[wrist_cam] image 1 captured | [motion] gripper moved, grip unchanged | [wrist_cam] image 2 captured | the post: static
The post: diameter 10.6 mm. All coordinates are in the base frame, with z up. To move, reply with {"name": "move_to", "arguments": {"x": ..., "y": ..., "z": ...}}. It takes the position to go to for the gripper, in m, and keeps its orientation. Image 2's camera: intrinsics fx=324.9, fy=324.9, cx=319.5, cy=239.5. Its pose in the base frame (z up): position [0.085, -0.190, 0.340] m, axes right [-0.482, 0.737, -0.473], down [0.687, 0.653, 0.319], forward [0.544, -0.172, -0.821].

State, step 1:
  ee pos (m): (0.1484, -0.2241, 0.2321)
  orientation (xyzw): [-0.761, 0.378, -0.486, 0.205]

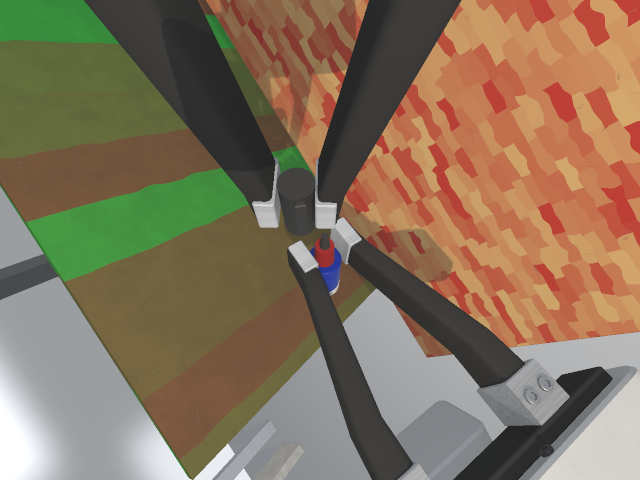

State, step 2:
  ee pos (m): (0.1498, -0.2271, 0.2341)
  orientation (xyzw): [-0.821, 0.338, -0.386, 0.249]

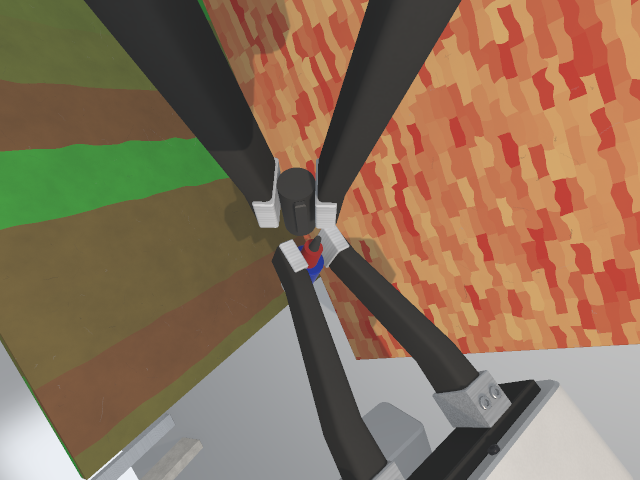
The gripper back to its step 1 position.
{"name": "move_to", "arguments": {"x": 0.1484, "y": -0.2241, "z": 0.2321}}
